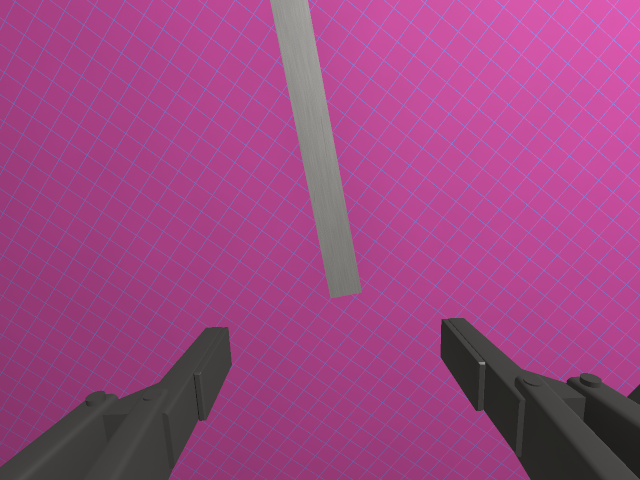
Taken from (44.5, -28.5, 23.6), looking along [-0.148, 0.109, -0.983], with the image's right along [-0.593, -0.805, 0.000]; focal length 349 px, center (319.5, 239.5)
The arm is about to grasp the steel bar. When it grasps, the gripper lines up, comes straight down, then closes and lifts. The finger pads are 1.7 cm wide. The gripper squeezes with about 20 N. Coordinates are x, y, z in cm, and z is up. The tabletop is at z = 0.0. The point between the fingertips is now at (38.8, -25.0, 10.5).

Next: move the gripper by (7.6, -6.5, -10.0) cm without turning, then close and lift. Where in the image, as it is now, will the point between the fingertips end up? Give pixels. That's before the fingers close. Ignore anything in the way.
(340, 120)

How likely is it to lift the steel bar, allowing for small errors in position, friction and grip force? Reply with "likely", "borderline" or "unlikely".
likely

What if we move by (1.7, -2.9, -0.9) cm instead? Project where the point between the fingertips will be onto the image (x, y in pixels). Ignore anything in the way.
(367, 262)

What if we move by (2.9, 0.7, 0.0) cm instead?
(277, 296)
